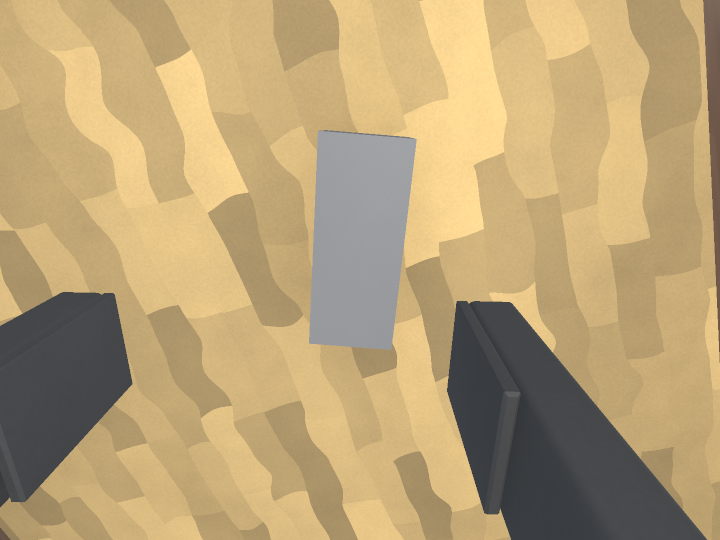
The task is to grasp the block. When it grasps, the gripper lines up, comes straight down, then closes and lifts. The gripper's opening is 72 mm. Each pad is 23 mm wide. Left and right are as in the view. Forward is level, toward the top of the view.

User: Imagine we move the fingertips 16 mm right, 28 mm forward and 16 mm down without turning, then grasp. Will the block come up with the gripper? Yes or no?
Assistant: No

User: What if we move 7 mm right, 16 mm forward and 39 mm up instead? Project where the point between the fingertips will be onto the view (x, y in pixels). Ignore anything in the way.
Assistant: (275, 393)

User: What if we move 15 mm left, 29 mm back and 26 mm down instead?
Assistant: (259, 385)

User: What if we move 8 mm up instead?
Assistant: (280, 363)
